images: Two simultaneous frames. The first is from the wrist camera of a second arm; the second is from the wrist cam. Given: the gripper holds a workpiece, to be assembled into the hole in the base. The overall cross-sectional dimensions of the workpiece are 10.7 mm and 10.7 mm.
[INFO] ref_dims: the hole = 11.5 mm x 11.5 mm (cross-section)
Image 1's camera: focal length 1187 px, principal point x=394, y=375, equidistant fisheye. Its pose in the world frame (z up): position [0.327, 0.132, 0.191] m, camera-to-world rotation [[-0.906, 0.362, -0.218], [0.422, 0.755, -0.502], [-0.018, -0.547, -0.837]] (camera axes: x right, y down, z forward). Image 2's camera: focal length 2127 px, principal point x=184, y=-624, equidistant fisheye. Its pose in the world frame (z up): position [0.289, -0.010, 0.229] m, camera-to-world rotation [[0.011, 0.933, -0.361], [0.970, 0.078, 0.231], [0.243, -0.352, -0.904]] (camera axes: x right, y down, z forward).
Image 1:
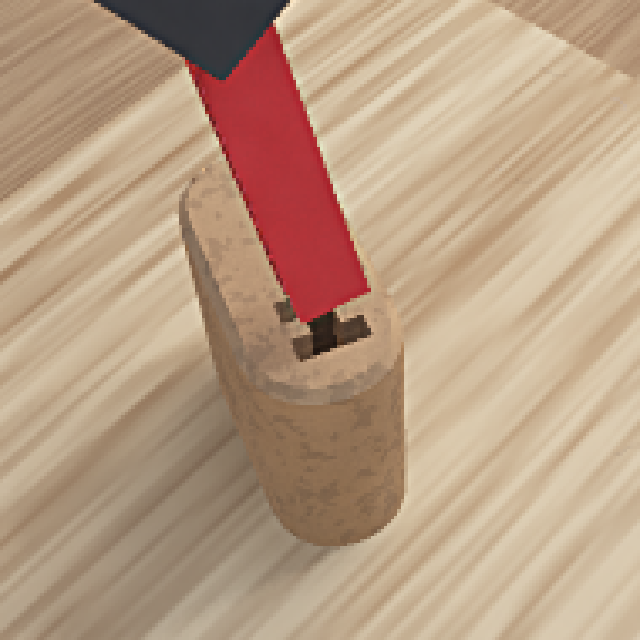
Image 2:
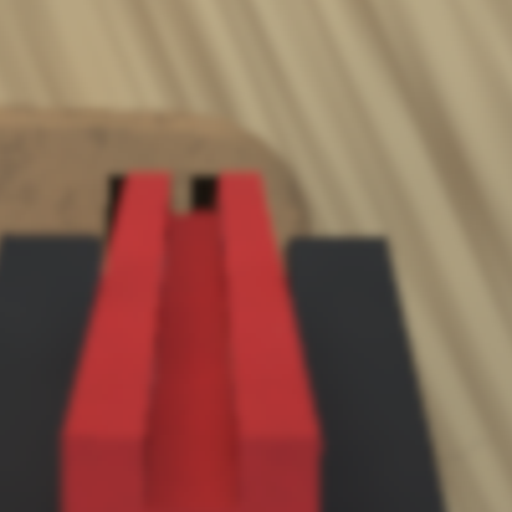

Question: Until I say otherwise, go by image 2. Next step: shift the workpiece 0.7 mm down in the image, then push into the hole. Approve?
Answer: No. Swing the workpiece's rear end 14 degrees right and 8 degrees up in the image, pivoting on its tip. Then make that move, and slide it straight in.
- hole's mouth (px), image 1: x=322, y=319
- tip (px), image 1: x=323, y=286
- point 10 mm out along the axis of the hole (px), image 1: x=317, y=277
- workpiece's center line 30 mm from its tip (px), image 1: x=257, y=118
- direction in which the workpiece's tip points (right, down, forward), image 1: [0.24, 0.67, 0.71]
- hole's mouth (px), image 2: x=171, y=240
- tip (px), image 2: x=194, y=234
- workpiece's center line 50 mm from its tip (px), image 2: x=192, y=371
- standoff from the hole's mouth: 7.5 mm
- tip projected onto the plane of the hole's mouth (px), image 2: x=172, y=232
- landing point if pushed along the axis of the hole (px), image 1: x=326, y=317
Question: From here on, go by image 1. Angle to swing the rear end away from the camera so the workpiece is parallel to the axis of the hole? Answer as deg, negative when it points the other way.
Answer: -12
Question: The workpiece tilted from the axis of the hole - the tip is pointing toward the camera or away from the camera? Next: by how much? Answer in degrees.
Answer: toward, 12 degrees
